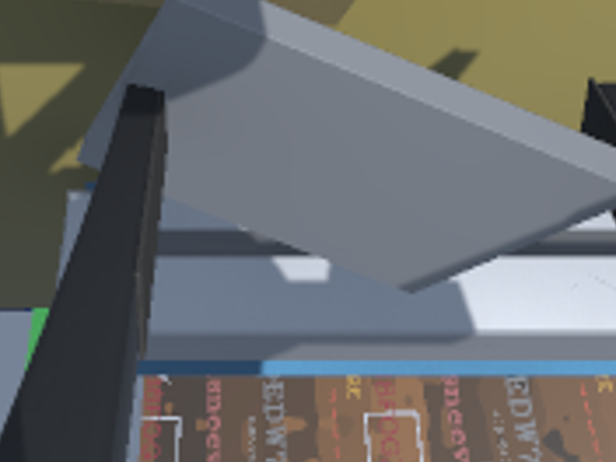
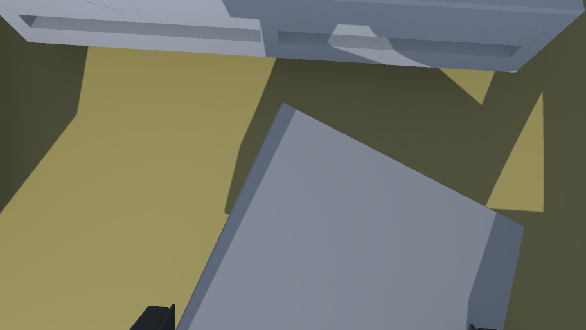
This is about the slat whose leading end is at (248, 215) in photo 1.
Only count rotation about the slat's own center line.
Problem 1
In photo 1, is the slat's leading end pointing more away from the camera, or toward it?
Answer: Away
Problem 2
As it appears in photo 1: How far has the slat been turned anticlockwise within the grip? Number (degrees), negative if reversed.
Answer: -15
